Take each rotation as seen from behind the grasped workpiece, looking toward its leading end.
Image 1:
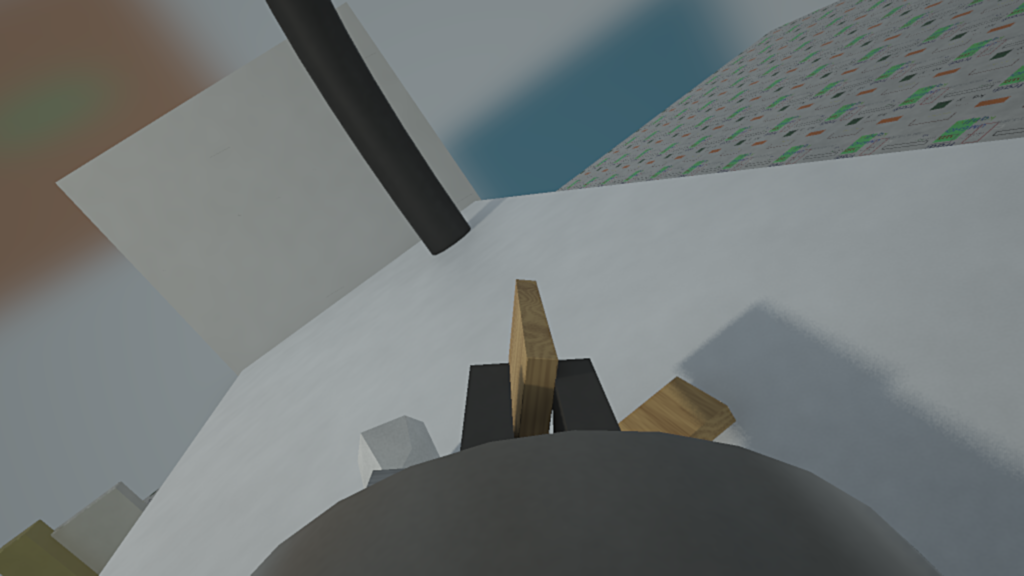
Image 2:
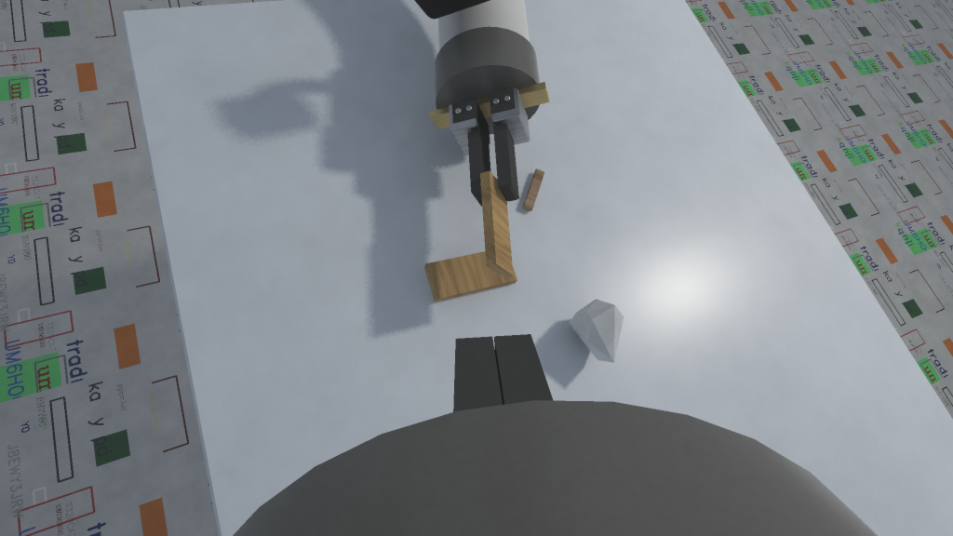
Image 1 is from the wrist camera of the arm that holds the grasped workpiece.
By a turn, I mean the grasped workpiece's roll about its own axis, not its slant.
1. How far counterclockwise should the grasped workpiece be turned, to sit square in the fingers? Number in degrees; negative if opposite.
+8.0

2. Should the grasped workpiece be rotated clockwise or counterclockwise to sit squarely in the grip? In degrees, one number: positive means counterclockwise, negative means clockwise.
+8.0
